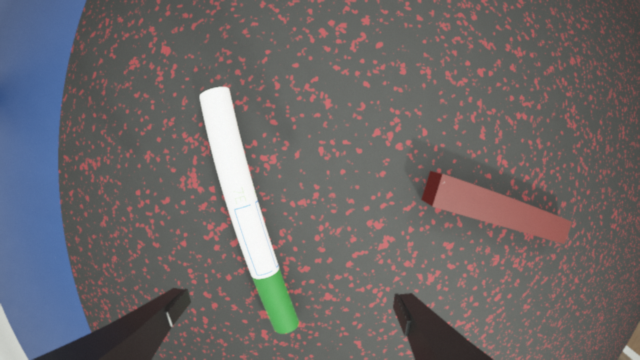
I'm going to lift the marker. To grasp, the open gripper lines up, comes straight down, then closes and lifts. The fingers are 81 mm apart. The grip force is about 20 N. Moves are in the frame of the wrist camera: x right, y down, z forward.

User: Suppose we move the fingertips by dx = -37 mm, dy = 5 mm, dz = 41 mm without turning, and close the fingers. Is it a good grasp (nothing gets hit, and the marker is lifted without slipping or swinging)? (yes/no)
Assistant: no
